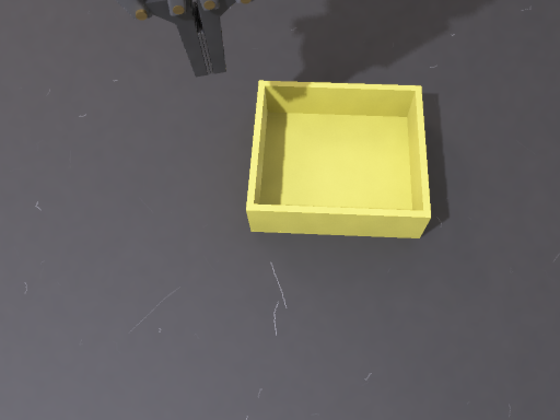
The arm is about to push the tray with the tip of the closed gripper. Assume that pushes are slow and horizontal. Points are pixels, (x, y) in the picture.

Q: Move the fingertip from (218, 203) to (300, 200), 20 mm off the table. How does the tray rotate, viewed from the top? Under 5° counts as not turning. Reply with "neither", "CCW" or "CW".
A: CCW

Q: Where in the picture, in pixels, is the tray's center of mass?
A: (336, 161)

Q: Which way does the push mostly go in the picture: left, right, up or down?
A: right
